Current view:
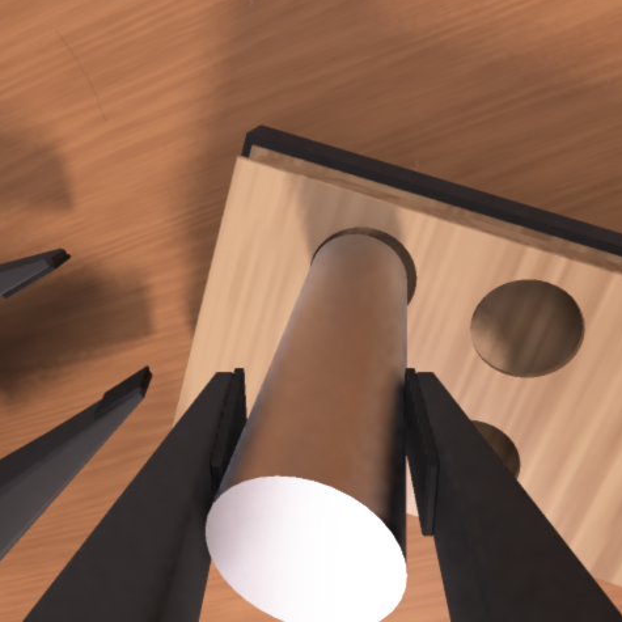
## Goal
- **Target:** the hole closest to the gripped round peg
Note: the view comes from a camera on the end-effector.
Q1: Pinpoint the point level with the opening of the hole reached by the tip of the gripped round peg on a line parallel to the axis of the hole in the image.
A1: (358, 272)
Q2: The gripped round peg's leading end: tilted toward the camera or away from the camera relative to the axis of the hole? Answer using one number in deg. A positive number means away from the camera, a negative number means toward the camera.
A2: -4
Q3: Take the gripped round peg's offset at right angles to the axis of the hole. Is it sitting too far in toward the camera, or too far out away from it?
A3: Too far in toward the camera
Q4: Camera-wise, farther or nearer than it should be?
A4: Nearer
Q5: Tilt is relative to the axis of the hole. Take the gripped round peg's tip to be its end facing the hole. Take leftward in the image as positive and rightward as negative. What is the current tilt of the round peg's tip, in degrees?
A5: -4°
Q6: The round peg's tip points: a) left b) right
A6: b
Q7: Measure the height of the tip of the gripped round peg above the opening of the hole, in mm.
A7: 3.9 mm
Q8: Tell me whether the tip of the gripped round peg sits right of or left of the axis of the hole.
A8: Left
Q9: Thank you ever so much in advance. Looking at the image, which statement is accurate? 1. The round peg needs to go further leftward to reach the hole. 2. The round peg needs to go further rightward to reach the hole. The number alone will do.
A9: 2
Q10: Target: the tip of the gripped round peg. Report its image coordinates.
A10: (357, 278)
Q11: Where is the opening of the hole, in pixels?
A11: (362, 277)
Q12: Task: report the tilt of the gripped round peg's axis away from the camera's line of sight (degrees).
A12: 32 degrees
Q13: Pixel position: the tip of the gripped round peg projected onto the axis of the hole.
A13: (361, 284)
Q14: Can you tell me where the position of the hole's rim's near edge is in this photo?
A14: (365, 227)
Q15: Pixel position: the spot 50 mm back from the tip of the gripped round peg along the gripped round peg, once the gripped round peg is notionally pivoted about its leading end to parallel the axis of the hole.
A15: (347, 412)
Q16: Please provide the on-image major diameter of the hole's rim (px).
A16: 108 px
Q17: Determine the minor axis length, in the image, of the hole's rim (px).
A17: 98 px
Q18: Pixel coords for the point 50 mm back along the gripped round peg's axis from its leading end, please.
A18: (328, 424)
